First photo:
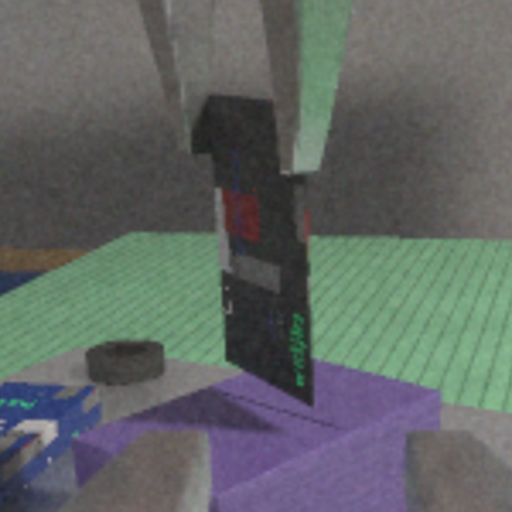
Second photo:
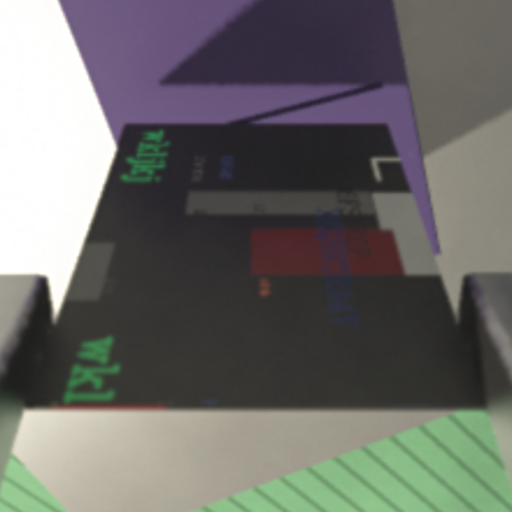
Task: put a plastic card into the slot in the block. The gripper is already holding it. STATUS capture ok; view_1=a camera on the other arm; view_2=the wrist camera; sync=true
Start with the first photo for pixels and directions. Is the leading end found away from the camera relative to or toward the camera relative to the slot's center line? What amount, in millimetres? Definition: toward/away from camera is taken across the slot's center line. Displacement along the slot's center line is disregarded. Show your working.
The first photo: leading end at [267, 382], slot at [273, 408]
The second photo: leading end at [256, 124], slot at [258, 117]
Let g be the gap along the axis, d the offset away from the first photo's camera, and s the offset to the right in the first photo
s ≈ -1.6 mm
In the first photo it looks 8.0 mm out along the axis: 0.93 g + 0.36 d = 8.0
In the second photo it looks -0.6 mm across the axis (right is positive): 0.87 d - 0.5 s = -0.6
Solving: g = 9.2 mm, d = -1.6 mm
=> toward, 1.6 mm

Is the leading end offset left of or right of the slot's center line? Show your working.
Leading end at [267, 382], slot at [273, 408]
Gap along the axis ≈ 9.2 mm
Pushed straight in, it lands at [268, 410]
Its miss has a component of 4.9 px left
Scale that way ≈ 3.14 px/mm
Offset = 4.9 / 3.14 = 1.6 mm
=> left

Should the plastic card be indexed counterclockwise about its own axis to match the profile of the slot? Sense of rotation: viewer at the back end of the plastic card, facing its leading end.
yes

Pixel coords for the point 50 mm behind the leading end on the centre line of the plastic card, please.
[259, 224]

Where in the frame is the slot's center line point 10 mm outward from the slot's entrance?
[272, 378]

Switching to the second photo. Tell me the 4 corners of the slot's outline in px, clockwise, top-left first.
[142, 144], [377, 82], [378, 89], [145, 150]

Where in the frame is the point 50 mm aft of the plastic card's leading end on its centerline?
[256, 249]

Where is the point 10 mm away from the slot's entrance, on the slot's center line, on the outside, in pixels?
[258, 135]

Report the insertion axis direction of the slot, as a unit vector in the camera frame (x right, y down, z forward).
[0.00, -0.52, 0.85]

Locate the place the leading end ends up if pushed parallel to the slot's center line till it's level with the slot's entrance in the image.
[256, 107]

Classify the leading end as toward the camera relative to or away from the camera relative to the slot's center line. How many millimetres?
toward, 2.1 mm

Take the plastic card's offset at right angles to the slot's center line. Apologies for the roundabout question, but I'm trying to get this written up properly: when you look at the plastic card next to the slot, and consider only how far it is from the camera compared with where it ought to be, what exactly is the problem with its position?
It's too close to the camera
